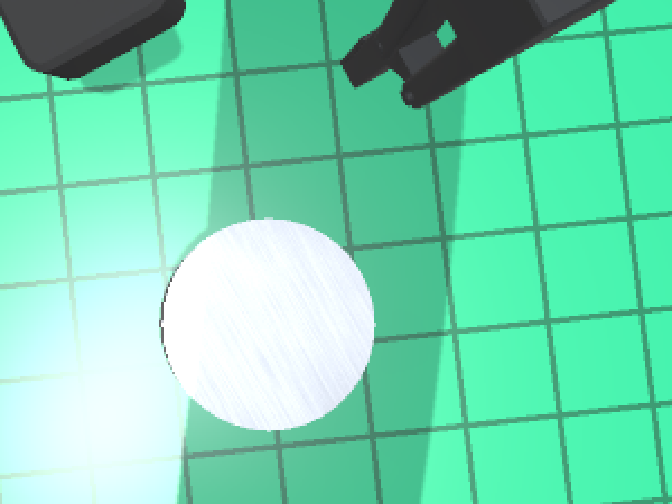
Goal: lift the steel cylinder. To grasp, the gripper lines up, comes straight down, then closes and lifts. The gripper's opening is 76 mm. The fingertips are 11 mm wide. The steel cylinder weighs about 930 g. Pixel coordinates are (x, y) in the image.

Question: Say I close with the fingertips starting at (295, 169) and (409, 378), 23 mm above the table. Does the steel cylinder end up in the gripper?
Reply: No
